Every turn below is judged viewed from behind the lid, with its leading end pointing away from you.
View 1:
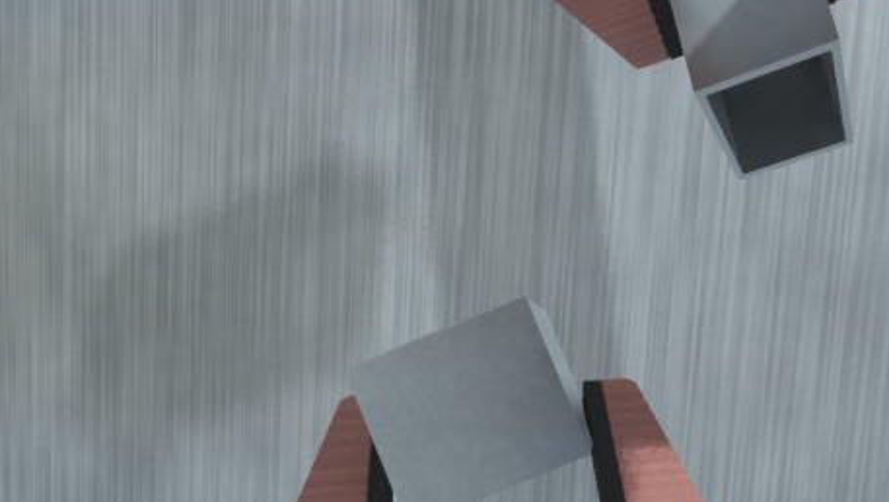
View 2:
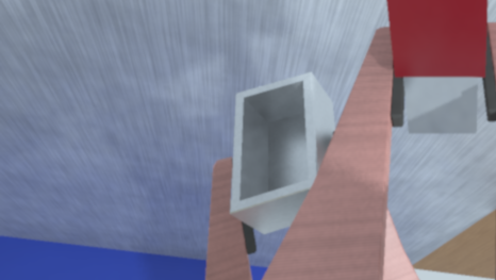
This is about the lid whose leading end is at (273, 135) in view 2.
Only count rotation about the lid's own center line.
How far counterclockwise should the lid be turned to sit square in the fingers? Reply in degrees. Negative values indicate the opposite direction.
-8
